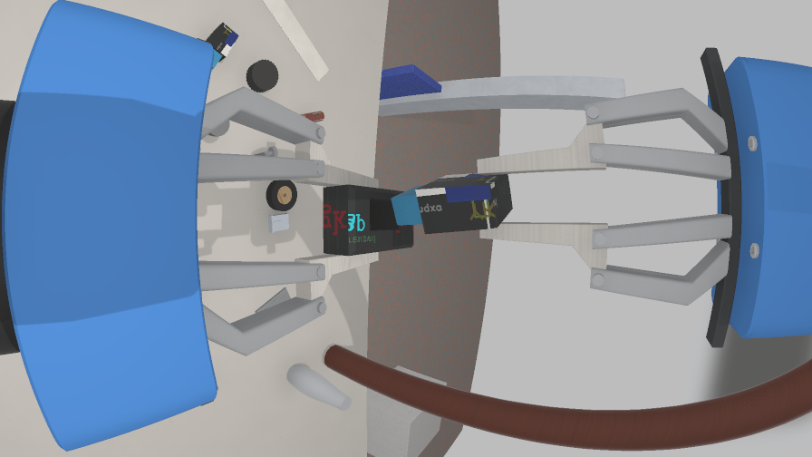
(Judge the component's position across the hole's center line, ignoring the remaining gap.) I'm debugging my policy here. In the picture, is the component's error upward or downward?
Upward
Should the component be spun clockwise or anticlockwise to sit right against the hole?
clockwise
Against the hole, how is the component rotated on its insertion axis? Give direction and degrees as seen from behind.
Anticlockwise 19°
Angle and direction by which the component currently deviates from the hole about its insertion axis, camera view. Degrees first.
19° counterclockwise
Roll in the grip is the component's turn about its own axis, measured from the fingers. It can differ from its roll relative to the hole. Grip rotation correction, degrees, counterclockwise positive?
-15°
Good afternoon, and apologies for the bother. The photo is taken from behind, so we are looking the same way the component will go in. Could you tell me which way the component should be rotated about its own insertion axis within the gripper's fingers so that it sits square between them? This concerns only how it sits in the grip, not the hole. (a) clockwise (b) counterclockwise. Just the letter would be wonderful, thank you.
a
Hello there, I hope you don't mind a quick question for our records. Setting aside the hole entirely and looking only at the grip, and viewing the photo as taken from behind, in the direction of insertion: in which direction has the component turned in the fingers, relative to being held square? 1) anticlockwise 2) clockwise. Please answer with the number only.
1
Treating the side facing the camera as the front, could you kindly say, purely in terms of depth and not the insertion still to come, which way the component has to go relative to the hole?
Toward the front
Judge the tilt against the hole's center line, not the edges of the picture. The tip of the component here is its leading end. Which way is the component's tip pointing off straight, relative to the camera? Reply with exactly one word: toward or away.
away
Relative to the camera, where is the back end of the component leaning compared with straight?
Toward the camera
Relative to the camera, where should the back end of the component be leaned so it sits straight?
Away from the camera
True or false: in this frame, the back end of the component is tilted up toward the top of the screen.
True
